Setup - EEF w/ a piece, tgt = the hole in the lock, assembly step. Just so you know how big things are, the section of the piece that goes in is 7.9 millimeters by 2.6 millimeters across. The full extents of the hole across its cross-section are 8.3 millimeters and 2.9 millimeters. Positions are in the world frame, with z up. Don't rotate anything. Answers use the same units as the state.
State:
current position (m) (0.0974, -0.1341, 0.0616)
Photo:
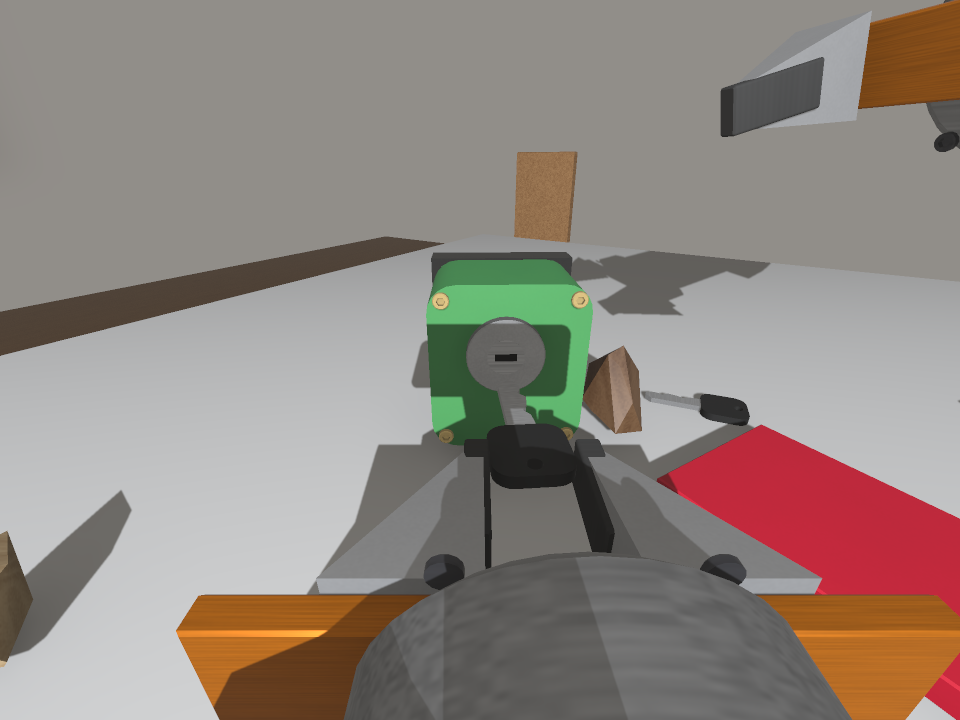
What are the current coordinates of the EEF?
(0.0974, -0.1341, 0.0616)
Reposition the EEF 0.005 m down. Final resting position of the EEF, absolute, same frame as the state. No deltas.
(0.0974, -0.1341, 0.0566)
